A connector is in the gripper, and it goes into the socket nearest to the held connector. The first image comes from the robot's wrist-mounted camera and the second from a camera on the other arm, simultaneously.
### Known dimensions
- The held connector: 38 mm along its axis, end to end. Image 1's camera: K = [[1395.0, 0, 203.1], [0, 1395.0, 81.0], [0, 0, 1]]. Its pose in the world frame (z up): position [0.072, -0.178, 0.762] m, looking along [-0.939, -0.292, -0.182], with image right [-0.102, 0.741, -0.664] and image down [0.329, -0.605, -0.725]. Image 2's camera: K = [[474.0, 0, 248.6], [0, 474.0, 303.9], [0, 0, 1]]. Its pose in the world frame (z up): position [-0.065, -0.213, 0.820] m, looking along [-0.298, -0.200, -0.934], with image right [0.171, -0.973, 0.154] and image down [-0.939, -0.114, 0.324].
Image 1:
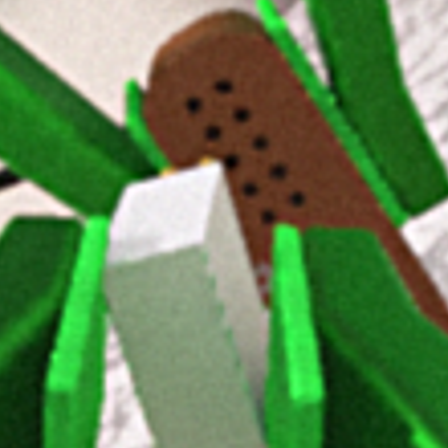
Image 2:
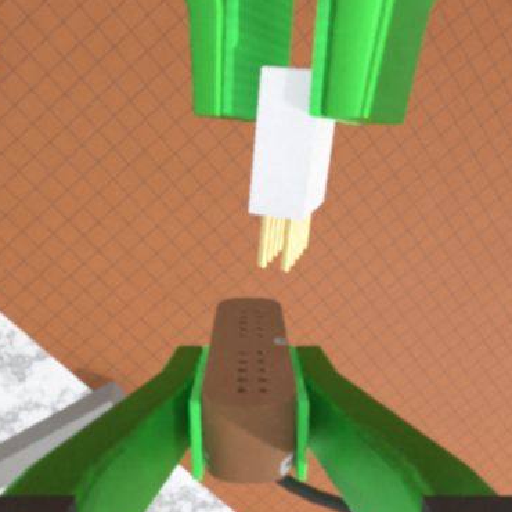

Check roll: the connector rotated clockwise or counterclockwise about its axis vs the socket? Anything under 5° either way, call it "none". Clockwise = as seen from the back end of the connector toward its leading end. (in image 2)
Clockwise

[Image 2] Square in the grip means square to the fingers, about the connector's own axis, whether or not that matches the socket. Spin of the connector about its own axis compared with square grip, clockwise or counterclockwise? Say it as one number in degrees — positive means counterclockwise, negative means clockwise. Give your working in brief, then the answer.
Across its leading end, its midline runs from [269, 253] to [298, 258]
Square in the fingers, that would run from [271, 252] to [296, 259]
So it's rolled about 19° counterclockwise
Answer: +19

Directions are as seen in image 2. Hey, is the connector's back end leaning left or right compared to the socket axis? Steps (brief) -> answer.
Leading end at [283, 255]
30 mm back along its center line: [300, 117]
If it were straight, that would be at [287, 117]
The difference has a component of 12.9 px right
At about 4.77 px/mm, that's 12.9 / 4.77 = 2.7 mm
Its back end leans asin(2.7 / 30) = 5° that way, so its leading end points left
Answer: Right

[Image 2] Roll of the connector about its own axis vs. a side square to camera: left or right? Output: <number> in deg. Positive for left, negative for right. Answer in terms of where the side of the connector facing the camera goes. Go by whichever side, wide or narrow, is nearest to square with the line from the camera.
+11
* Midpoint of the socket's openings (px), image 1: [246, 153]
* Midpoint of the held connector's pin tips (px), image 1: [212, 245]
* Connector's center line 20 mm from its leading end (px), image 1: [199, 306]
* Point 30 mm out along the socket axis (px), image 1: [259, 217]
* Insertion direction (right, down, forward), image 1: [-0.02, -0.21, 0.98]
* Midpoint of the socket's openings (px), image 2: [253, 369]
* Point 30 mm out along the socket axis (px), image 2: [253, 253]
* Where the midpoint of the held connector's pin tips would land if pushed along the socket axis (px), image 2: [280, 369]
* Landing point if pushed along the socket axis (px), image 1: [205, 179]
